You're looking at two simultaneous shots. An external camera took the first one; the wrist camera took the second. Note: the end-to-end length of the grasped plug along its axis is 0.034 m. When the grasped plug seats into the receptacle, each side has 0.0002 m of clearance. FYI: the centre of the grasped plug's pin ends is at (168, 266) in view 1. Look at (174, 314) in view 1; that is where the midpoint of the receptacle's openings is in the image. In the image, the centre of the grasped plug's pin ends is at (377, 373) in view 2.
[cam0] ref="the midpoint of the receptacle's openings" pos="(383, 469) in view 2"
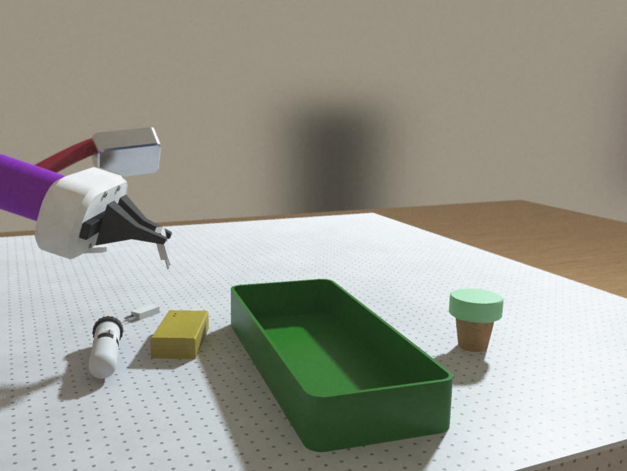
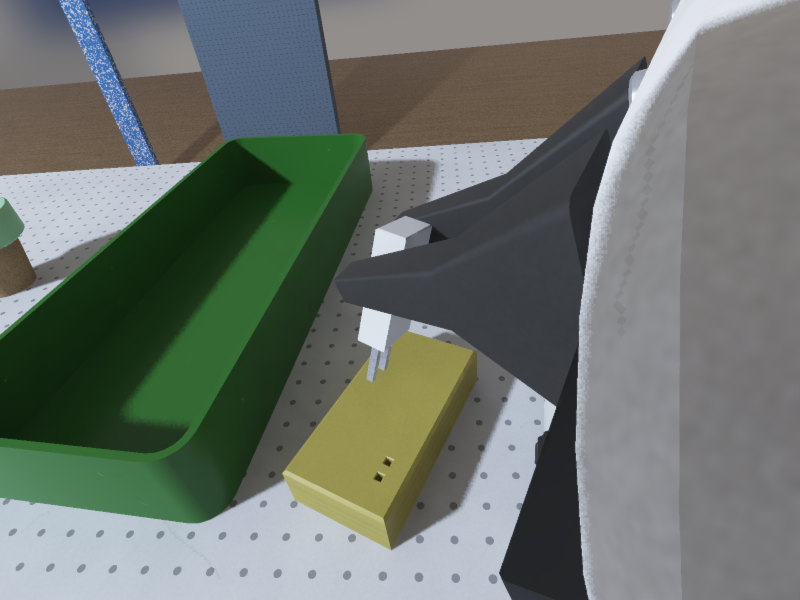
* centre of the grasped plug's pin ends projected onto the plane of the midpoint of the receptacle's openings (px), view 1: (170, 314)
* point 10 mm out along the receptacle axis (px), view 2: (379, 448)
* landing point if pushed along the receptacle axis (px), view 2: (395, 472)

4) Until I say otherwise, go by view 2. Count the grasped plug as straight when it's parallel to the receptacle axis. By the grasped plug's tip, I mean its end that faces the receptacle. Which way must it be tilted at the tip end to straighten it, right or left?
right
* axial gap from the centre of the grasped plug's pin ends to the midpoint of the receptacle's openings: 40.8 mm

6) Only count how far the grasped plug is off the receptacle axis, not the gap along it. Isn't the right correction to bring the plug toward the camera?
No

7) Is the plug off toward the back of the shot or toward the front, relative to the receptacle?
Toward the front
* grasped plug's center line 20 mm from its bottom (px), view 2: (392, 293)

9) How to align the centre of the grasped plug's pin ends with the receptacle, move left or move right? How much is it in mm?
2.9 mm left

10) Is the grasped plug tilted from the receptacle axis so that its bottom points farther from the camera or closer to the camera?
closer

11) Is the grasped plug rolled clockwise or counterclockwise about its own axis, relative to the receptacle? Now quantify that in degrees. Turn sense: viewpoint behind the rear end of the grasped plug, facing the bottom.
0.7° clockwise
